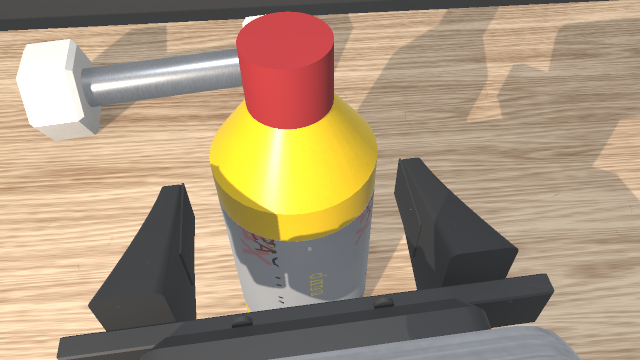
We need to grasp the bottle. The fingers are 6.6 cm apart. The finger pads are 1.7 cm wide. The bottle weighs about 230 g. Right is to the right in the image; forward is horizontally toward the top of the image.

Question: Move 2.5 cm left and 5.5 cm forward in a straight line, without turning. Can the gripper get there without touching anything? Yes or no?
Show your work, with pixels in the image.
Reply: Path of the gripper's tip: (294, 188) to (234, 79)
Height above the table: 10.8 cm to 10.8 cm
After 1.3 cm, a finger hits the bottle at (376, 157).
Answer: No
